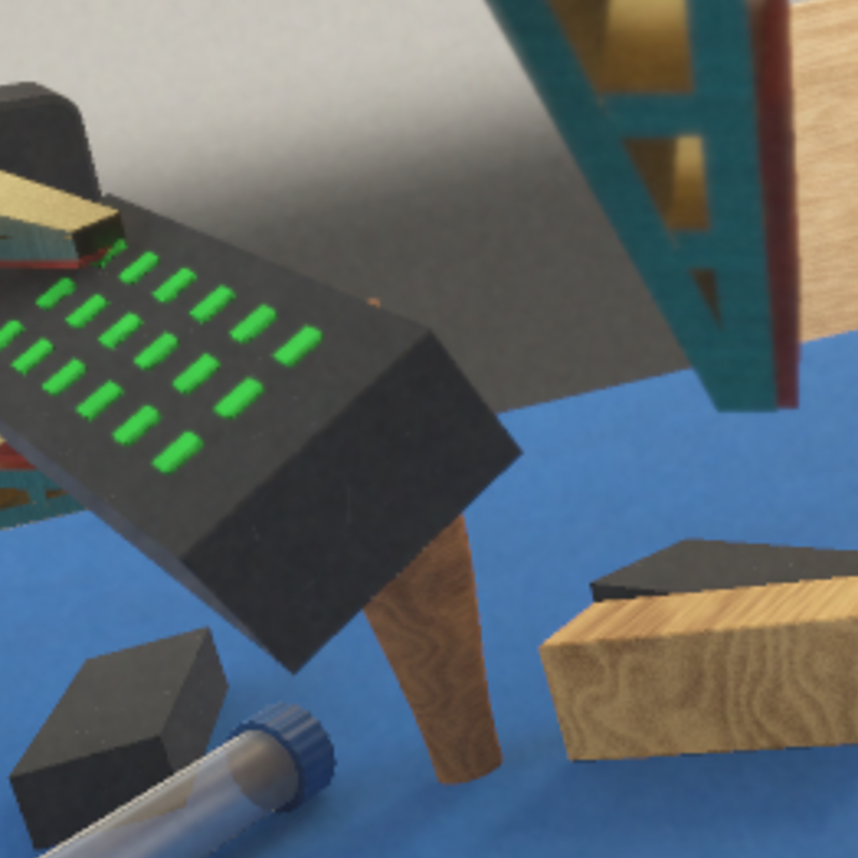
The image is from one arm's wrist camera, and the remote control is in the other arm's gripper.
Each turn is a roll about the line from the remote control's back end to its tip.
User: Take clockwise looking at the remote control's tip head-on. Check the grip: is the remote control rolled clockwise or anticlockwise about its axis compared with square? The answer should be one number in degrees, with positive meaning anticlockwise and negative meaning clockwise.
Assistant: 27
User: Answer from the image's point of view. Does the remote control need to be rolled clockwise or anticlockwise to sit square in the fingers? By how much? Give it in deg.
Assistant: 27° clockwise
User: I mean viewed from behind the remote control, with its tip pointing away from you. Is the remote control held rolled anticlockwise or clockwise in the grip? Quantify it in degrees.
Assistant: 27° clockwise
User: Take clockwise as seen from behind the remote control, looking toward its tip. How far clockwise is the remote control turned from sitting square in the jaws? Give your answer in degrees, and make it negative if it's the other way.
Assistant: 27
